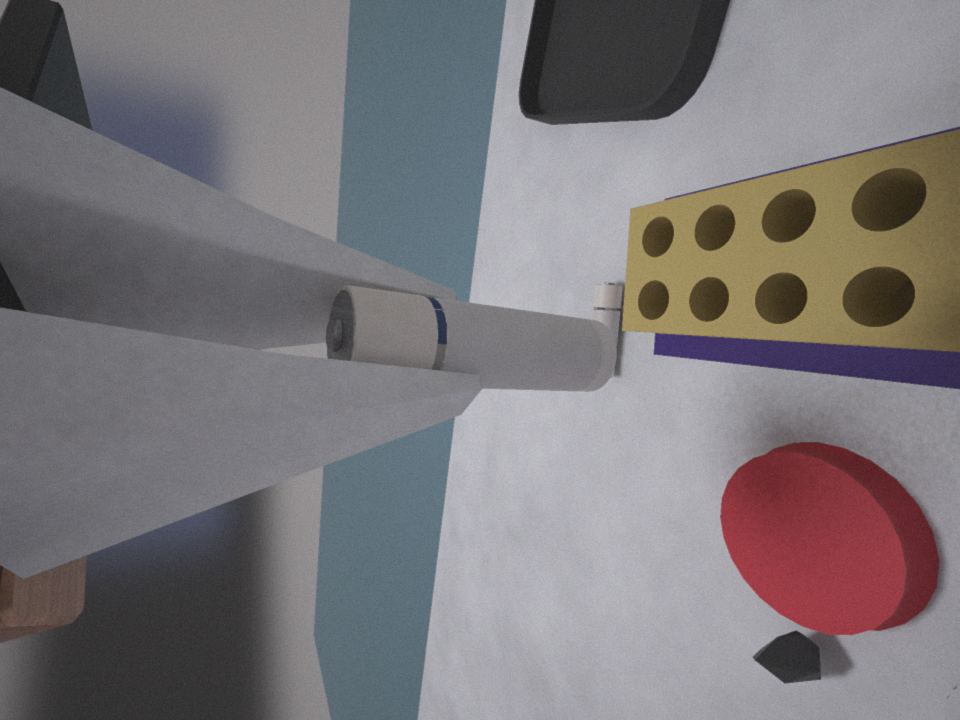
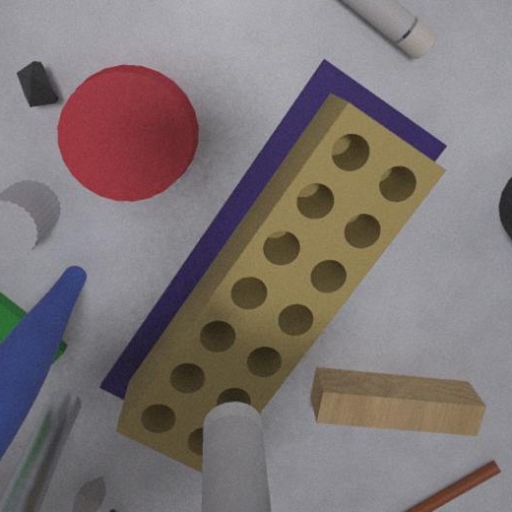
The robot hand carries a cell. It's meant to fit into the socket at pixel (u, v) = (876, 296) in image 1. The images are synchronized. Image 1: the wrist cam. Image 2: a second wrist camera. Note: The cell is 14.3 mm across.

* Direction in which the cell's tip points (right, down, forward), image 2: [-0.08, -0.32, 0.94]
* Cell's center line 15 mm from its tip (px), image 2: (235,482)
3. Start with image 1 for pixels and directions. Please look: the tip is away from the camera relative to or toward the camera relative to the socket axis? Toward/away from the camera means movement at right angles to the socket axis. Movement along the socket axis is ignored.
Away
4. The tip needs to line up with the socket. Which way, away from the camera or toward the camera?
Toward
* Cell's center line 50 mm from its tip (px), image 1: (339,334)
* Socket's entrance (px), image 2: (249,293)
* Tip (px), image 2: (232,423)
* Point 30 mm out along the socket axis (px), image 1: (814,289)
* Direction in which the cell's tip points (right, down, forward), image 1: [0.85, 0.06, 0.53]
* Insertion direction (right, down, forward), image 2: [-0.06, -0.23, 0.97]
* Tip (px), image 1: (590,355)
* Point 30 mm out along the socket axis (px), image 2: (253,334)
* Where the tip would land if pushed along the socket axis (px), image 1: (833,356)
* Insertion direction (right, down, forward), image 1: [0.88, 0.00, 0.47]
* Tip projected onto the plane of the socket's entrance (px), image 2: (228,258)
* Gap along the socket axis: 89.9 mm
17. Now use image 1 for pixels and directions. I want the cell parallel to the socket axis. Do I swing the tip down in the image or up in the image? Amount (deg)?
Up, 4°
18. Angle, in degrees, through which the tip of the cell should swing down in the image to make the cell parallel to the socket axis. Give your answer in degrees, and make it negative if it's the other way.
-4
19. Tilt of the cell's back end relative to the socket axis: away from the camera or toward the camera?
Toward
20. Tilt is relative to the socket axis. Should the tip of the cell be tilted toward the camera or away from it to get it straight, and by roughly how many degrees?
Toward the camera, 4°
